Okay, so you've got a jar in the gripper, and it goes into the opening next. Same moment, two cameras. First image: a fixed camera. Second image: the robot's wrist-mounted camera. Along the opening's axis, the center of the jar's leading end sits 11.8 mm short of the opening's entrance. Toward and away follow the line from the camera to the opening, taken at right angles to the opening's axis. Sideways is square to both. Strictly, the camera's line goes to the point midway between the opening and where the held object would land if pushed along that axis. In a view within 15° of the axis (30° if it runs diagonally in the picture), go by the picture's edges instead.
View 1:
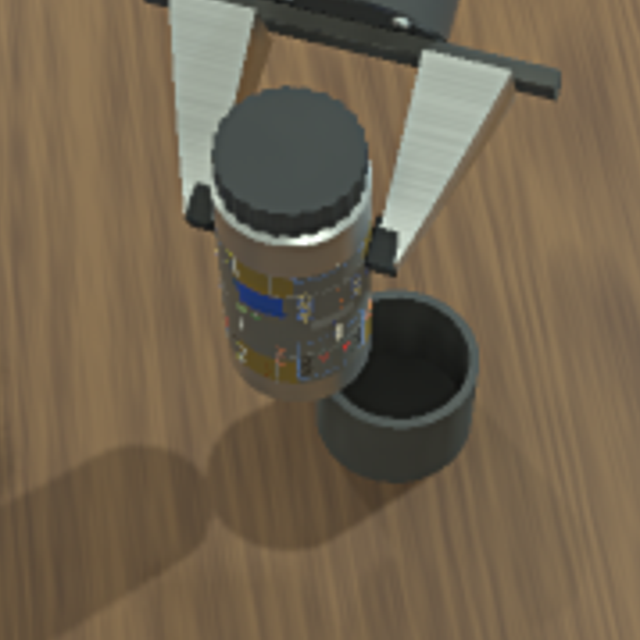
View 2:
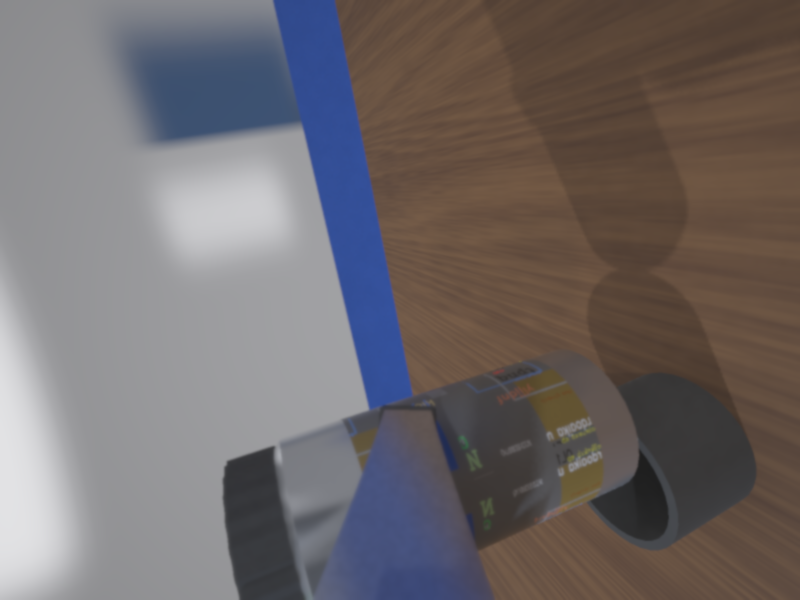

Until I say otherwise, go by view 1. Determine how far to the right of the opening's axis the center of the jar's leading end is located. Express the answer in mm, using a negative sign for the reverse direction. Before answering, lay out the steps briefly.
Leading end at (299, 342), opening at (398, 357)
Gap along the axis ≈ 11.8 mm
Pushed straight in, it lands at (299, 361)
Its miss has a component of 99.3 px to the left
Scale that way ≈ 3.12 px/mm
Offset = 99.3 / 3.12 = 31.8 mm
Answer: -31.8
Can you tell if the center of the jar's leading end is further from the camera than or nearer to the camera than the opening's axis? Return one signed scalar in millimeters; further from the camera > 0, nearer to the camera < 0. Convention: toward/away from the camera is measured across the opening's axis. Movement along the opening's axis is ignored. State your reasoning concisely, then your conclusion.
View 1: leading end at (299, 342), opening at (398, 357)
View 2: leading end at (585, 414), opening at (609, 474)
Let g be the gap along the axis, d the offset away from view 1's camera, and s the offset to the right in view 1
s ≈ -31.8 mm
In view 1 it looks 2.3 mm out along the axis: 0.52 g + 0.85 d + 0.04 s = 2.3
In view 2 it looks -4.4 mm out along the axis: 0.84 g - 0.27 d + 0.48 s = -4.4
Solving: g = 11.9 mm, d = -3.1 mm
Answer: -3.1
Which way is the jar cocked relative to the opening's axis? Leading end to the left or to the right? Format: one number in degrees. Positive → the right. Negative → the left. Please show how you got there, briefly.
Leading end at (299, 342)
50 mm back along its center line: (295, 259)
If it were straight, that would be at (299, 253)
The difference has a component of 3.9 px to the left
At about 3.39 px/mm, that's 3.9 / 3.39 = 1.2 mm
Its tail end leans asin(1.2 / 50) = 1° that way, so its leading end points to the right
Answer: 1
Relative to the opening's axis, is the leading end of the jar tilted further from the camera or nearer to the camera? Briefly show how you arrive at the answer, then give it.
If it were straight, the jar would be seen about 32° from end-on
It's seen about 29° from end-on
Its tail end leans 32 - 29 = 3° nearer to the camera, so its leading end points further from the camera
Answer: further
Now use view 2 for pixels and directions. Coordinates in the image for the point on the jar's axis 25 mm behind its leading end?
(520, 438)
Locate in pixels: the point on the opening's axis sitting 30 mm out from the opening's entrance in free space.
(543, 509)
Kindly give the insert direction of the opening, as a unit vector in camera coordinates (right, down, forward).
[0.91, -0.27, 0.31]
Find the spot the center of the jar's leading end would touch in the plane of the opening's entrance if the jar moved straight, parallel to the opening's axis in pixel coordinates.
(612, 401)
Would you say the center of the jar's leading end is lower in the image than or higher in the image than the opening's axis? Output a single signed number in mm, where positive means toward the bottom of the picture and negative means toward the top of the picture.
-20.0
